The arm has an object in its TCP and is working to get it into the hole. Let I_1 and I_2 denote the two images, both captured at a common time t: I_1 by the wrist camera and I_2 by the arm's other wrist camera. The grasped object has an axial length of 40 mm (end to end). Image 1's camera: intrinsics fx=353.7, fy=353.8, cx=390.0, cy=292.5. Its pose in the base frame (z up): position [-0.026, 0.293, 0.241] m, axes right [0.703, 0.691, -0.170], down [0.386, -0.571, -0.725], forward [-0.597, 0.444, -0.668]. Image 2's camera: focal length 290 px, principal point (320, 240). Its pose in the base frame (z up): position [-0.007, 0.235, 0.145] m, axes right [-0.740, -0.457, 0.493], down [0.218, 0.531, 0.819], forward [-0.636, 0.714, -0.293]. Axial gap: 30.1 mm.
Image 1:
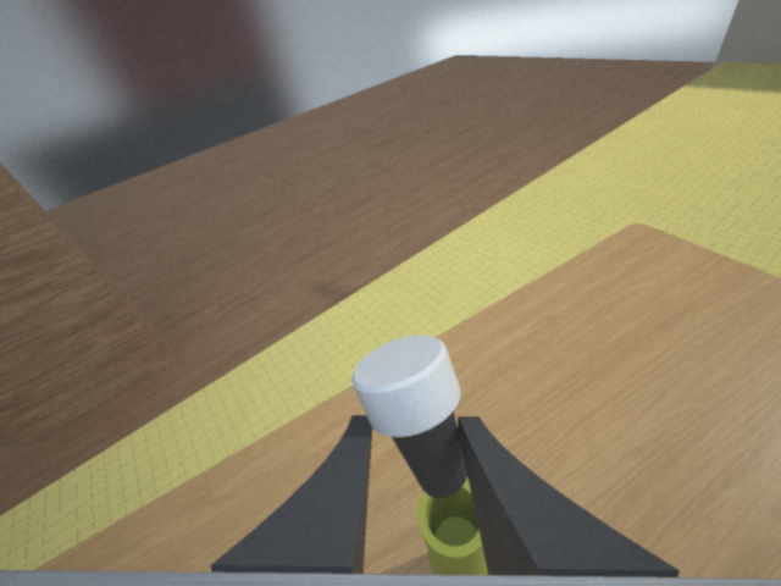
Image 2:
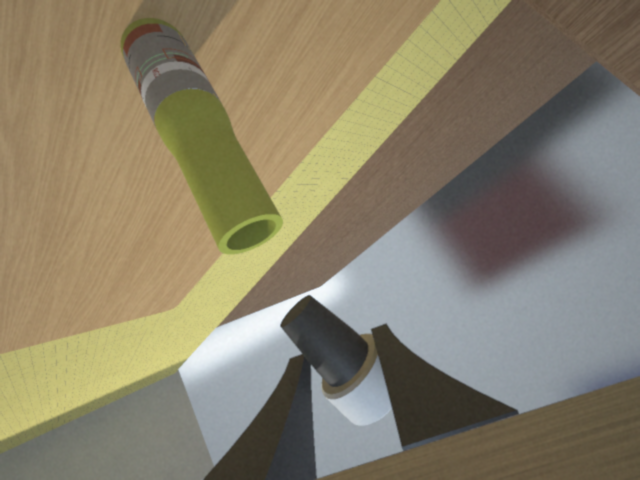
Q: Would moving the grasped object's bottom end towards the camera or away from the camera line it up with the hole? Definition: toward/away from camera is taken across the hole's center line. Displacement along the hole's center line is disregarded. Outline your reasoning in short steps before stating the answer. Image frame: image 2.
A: Image 2: tip at (295, 310), hole at (252, 235)
Image 1: tip at (443, 476), hole at (452, 513)
Let g be the gap along the axis, d the offset away from image 2's camera, and s the offset to the right in image 2
s ≈ 1.2 mm
In image 2 it looks 27.8 mm out along the axis: 0.91 g + 0.41 d = 27.8
In image 1 it looks 9.1 mm out along the axis: 0.26 g + 0.92 d + 0.3 s = 9.1
Solving: g = 30.1 mm, d = 1.0 mm
Answer: towards

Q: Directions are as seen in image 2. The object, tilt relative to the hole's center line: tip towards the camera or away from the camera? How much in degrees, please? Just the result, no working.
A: 22 degrees towards

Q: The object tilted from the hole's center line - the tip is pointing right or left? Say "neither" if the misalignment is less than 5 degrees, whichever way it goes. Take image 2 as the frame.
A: left

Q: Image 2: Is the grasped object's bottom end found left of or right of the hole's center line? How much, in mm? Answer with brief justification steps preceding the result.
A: Tip at (295, 310), hole at (252, 235)
Gap along the axis ≈ 30.1 mm
Pushed straight in, it lands at (255, 234)
Its miss has a component of 3.4 px right
Scale that way ≈ 2.89 px/mm
Offset = 3.4 / 2.89 = 1.2 mm
Answer: 1.2 mm right
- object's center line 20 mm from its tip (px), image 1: (421, 420)
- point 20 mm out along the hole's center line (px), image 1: (449, 493)
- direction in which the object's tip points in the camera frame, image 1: [0.34, 0.90, 0.26]
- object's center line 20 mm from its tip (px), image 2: (337, 351)
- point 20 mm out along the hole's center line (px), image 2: (277, 284)
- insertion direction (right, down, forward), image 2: [-0.49, -0.82, 0.29]
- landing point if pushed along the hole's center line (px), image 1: (449, 509)
